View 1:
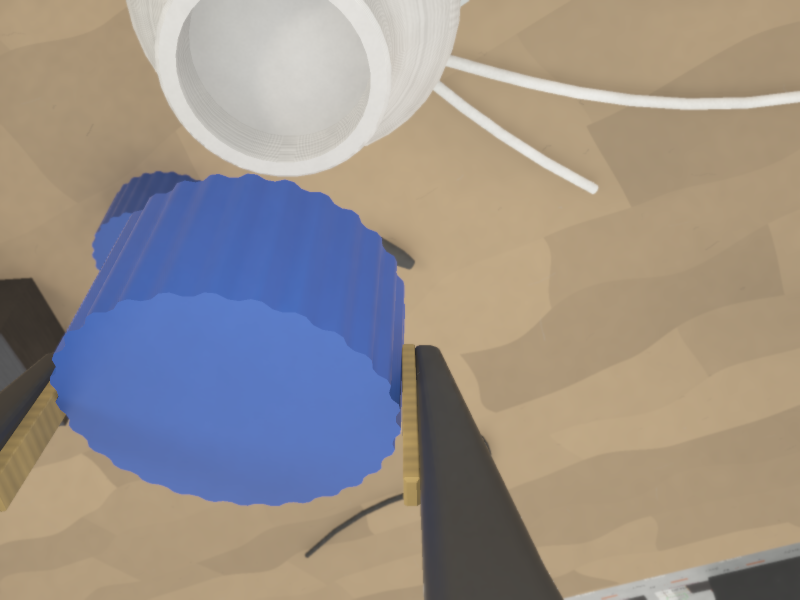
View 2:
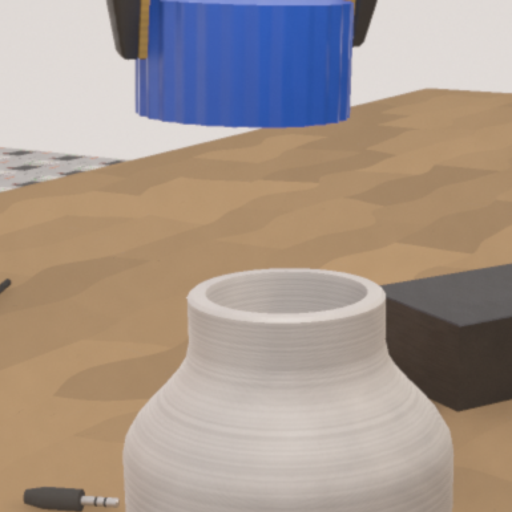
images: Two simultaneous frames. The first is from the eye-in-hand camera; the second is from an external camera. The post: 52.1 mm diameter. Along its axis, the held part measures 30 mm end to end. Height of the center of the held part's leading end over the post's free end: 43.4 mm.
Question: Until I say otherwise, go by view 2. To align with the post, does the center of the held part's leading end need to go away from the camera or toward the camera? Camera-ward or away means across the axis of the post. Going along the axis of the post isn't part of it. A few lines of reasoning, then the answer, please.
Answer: View 2: leading end at (243, 113), post at (286, 291)
View 1: leading end at (262, 296), post at (274, 78)
Let g be the gap along the axis, d the offset away from view 2's camera, and s the offset to the right in view 2
s ≈ -10.7 mm
In view 2 it looks 47.9 mm out along the axis: 0.97 g + 0.26 d = 47.9
In view 1 it looks 40.4 mm out along the axis: 0.45 g + 0.89 d - 0.05 s = 40.4
Solving: g = 43.2 mm, d = 22.9 mm
=> toward

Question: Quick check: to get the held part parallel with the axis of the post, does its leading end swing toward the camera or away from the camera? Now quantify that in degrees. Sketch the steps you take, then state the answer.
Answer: If it were straight, the held part would be seen about 82° from end-on
It's seen about 83° from end-on
Its tail end leans 83 - 82 = 1° away from the camera, so its leading end points toward the camera
=> away, 1 deg

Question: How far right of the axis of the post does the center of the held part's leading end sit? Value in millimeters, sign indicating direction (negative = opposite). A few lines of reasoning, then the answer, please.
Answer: Leading end at (243, 113), post at (286, 291)
Gap along the axis ≈ 43.4 mm
Pushed straight on, it lands at (246, 270)
Its miss has a component of 39.8 px left
Scale that way ≈ 3.71 px/mm
Offset = 39.8 / 3.71 = 10.7 mm
=> -10.7

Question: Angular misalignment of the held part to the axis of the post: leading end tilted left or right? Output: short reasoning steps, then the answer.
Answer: Leading end at (243, 113)
20 mm back along its center line: (244, 37)
If it were straight, that would be at (241, 37)
The difference has a component of 2.7 px right
At about 3.79 px/mm, that's 2.7 / 3.79 = 0.7 mm
Its tail end leans asin(0.7 / 20) = 2° that way, so its leading end points left
=> left

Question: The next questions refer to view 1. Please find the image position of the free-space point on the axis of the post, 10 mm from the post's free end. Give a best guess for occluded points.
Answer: (268, 100)

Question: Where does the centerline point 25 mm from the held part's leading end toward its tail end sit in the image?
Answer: (235, 395)

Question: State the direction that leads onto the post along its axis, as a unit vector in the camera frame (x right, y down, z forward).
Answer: [0.00, -0.69, 0.73]

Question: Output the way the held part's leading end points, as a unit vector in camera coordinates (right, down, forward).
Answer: [0.04, -0.69, 0.73]

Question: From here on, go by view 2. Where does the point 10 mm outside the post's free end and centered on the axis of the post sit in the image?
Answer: (286, 254)

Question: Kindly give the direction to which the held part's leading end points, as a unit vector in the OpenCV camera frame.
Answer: [-0.03, 0.96, 0.29]

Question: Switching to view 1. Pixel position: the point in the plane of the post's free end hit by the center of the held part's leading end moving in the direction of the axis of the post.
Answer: (287, 176)

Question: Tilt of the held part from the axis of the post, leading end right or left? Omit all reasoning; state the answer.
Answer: right

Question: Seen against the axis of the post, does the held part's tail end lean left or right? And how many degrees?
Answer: left, 2 deg
